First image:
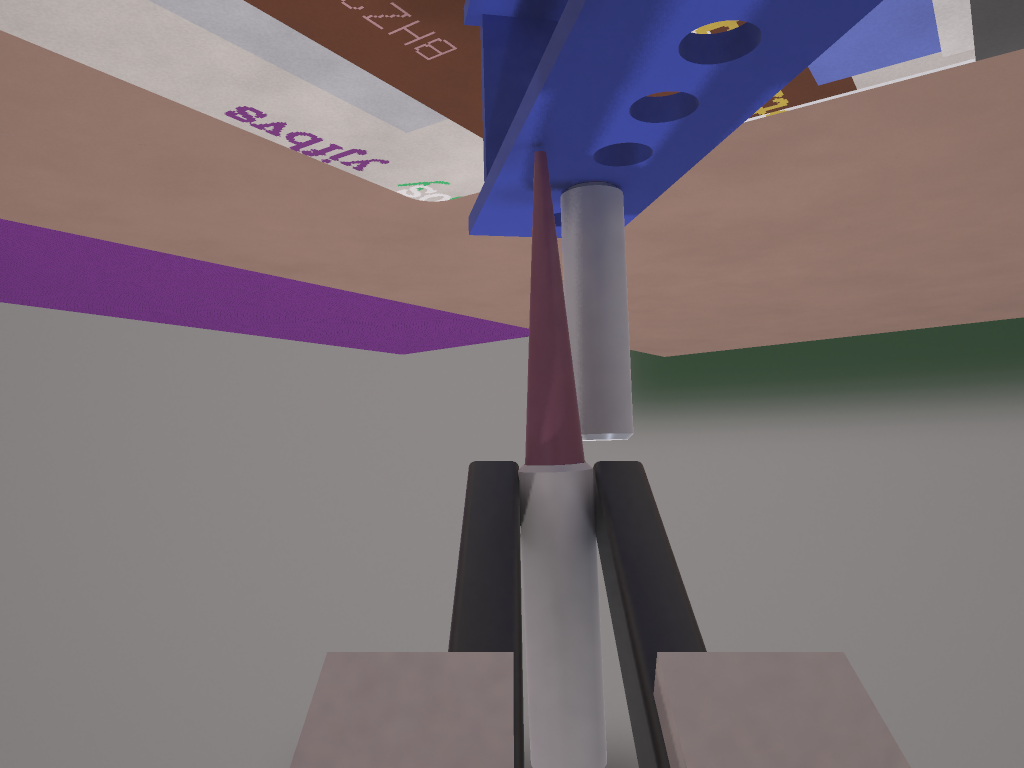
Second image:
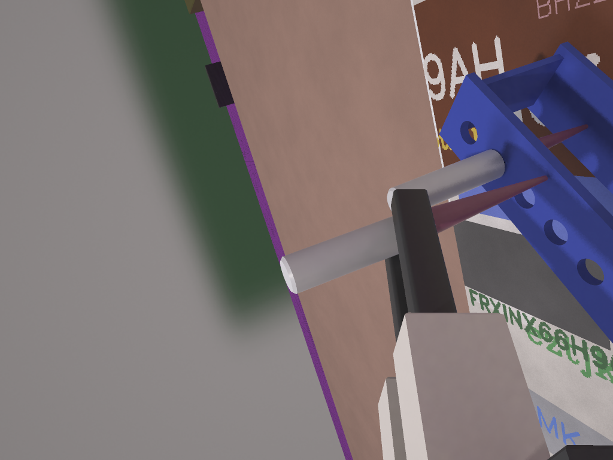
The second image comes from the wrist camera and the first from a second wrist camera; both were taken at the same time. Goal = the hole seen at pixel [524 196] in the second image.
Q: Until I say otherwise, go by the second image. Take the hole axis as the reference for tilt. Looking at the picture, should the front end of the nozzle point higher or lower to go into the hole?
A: higher

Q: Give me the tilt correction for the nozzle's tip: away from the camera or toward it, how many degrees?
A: Away from the camera, 3°

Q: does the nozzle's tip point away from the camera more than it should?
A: no

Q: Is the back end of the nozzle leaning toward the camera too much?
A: No

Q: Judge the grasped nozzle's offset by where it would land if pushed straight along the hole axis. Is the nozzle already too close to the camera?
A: Yes

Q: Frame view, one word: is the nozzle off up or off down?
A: up
